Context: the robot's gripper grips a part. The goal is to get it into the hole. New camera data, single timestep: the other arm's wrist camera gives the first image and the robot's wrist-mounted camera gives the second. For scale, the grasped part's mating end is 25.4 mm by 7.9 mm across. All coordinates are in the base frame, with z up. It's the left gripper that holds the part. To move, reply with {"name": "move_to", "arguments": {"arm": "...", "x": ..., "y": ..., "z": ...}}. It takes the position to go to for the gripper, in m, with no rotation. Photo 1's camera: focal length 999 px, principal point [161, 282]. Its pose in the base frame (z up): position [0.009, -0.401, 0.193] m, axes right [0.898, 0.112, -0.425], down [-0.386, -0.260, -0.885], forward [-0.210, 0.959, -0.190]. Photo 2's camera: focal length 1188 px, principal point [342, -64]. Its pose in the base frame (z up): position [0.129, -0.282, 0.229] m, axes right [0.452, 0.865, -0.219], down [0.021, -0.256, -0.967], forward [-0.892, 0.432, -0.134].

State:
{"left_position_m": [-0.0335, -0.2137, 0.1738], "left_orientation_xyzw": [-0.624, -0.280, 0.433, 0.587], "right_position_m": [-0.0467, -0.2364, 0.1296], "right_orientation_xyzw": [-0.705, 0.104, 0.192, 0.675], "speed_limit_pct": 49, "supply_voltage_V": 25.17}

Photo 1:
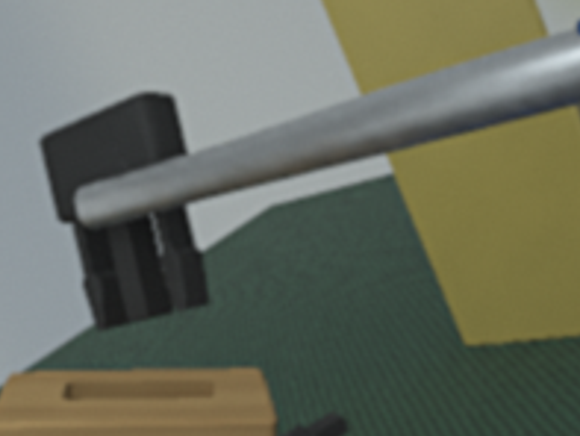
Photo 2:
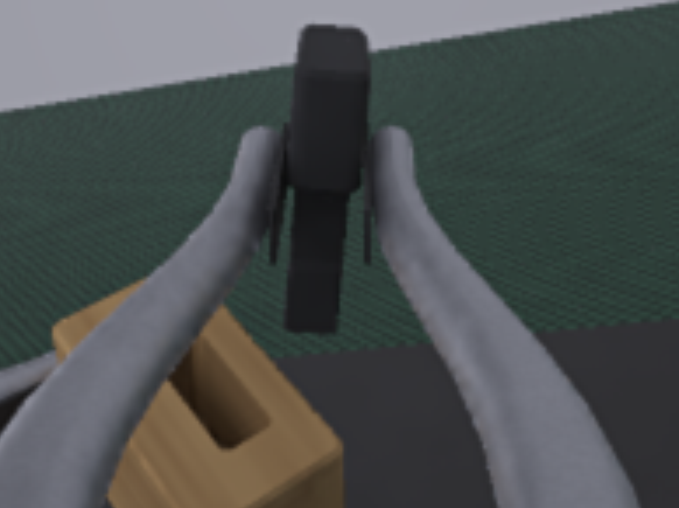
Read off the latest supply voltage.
25.17 V

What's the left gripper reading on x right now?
-0.0335 m
